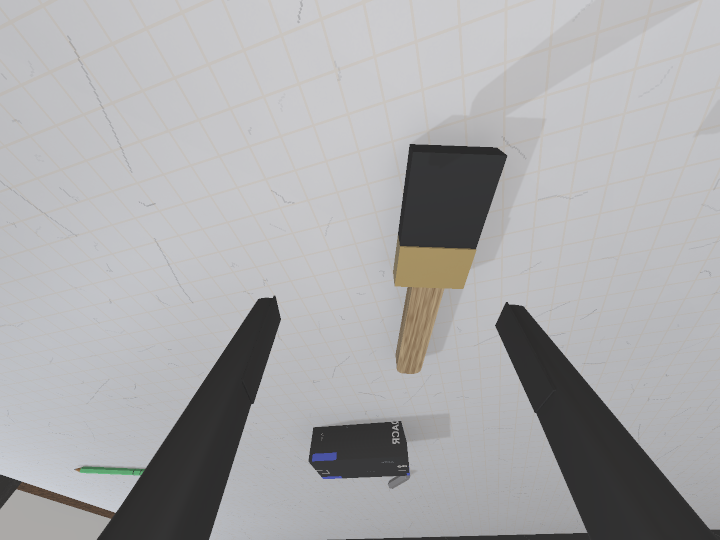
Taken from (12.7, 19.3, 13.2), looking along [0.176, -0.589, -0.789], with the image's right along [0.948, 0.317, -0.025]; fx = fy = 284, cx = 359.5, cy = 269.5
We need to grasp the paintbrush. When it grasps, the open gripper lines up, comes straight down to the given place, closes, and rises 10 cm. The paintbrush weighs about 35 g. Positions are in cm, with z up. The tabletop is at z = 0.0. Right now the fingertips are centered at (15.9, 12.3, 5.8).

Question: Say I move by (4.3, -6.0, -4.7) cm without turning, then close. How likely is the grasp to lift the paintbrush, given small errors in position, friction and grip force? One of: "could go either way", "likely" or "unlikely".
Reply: could go either way
